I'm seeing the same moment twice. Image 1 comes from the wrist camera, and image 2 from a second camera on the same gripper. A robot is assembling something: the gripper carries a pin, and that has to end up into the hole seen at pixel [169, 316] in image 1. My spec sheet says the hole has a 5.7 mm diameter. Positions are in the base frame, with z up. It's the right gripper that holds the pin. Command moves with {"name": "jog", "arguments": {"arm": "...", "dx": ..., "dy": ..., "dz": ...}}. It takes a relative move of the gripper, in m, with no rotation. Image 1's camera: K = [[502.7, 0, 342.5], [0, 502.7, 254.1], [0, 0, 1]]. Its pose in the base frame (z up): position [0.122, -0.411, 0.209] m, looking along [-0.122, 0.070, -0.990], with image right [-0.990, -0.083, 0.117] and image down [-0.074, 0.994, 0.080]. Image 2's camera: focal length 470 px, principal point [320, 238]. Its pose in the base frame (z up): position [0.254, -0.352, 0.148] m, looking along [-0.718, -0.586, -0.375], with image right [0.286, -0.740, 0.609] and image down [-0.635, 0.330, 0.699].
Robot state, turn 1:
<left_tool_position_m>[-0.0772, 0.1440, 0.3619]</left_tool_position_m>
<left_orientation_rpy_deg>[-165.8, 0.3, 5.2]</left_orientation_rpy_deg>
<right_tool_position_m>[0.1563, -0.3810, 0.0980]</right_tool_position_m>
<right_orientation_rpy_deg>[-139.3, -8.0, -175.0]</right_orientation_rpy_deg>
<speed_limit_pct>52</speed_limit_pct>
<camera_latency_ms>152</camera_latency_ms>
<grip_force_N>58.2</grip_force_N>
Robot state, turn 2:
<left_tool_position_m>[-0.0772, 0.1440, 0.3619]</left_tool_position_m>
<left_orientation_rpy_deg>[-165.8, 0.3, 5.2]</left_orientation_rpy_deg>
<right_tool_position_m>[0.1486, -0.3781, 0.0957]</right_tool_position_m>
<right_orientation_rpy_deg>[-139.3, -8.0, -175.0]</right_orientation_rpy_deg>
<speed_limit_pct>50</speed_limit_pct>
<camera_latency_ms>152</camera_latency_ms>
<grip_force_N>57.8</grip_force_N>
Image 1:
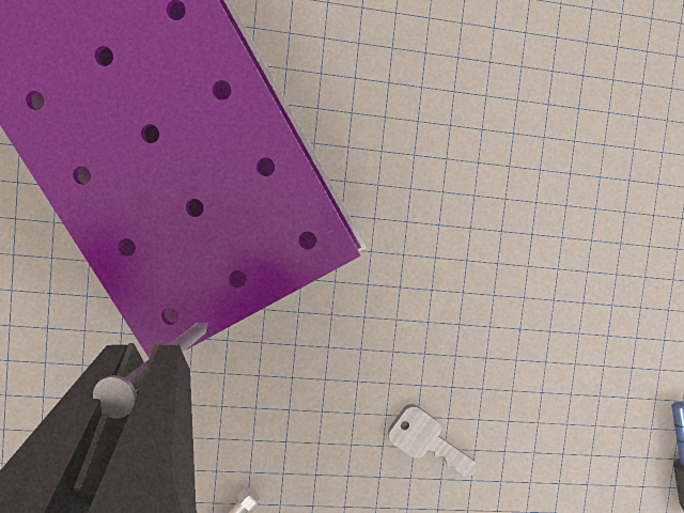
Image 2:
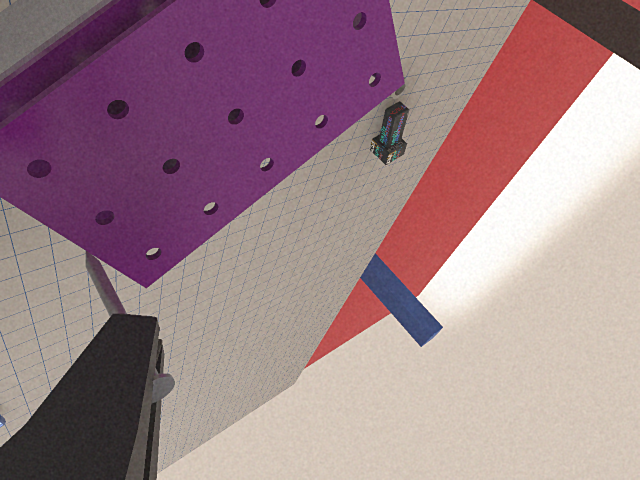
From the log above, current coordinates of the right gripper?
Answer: [0.1486, -0.3781, 0.0957]

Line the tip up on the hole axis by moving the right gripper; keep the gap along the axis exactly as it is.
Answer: {"name": "jog", "arguments": {"arm": "right", "dx": 0.0171, "dy": 0.0047, "dz": -0.0032}}
